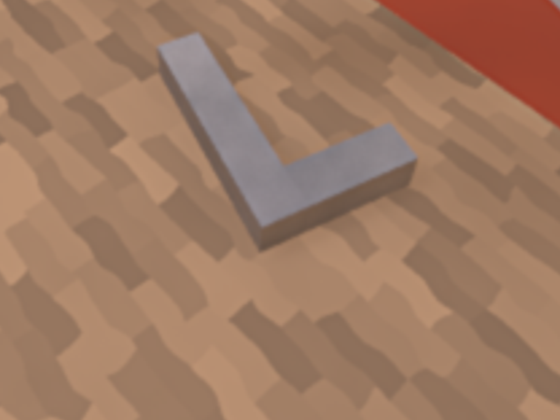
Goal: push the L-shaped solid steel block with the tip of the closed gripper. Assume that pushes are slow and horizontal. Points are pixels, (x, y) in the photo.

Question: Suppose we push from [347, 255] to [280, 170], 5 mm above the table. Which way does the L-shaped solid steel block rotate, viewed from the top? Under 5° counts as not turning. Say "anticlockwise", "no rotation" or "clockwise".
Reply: no rotation
